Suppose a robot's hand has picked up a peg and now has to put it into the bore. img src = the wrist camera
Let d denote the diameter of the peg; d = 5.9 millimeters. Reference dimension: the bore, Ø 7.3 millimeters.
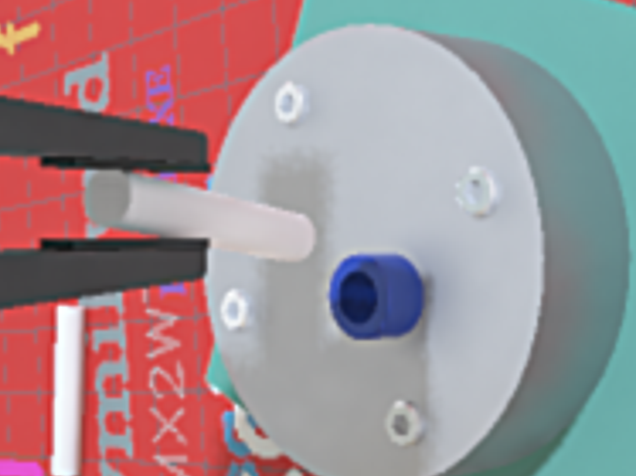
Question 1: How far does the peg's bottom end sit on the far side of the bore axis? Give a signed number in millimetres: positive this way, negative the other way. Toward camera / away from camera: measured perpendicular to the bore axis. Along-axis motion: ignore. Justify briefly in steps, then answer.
Leading end at (293, 237), bore at (357, 297)
Gap along the axis ≈ 18.2 mm
Pushed straight in, it lands at (395, 236)
Its miss has a component of 39.8 px nearer to the camera
Scale that way ≈ 5.57 px/mm
Offset = 39.8 / 5.57 = 7.1 mm
Final answer: -7.1
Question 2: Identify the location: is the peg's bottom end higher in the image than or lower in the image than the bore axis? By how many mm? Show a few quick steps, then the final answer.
Leading end at (293, 237), bore at (357, 297)
Gap along the axis ≈ 18.2 mm
Pushed straight in, it lands at (395, 236)
Its miss has a component of 59.2 px toward the top of the picture
Scale that way ≈ 7.57 px/mm
Offset = 59.2 / 7.57 = 7.8 mm
Final answer: 7.8 mm higher
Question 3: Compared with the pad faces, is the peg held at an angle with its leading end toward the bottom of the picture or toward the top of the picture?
down
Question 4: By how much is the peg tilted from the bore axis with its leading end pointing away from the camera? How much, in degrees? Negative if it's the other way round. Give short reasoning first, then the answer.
Leading end at (293, 237)
30 mm back along its center line: (144, 205)
If it were straight, that would be at (86, 240)
The difference has a component of 47.6 px nearer to the camera
At about 5.7 px/mm, that's 47.6 / 5.7 = 8.4 mm
Its rear end leans asin(8.4 / 30) = 16° that way, so its leading end points further from the camera
Final answer: 16
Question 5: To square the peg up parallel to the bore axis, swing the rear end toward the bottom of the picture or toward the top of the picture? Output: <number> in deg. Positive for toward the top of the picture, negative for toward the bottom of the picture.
-6
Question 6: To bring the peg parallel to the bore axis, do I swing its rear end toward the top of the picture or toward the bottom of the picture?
down
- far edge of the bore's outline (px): (338, 297)
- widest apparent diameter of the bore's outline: 54 px
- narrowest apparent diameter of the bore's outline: 39 px
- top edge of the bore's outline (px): (356, 270)
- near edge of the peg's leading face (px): (315, 237)
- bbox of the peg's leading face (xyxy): [273, 213, 315, 262]
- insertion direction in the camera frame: [0.74, 0.00, 0.67]
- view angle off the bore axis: 44°
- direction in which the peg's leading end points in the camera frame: [0.53, 0.12, 0.84]
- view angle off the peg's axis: 31°
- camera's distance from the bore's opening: 17.2 cm
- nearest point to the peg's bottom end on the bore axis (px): (256, 303)
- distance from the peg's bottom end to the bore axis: 10.6 mm
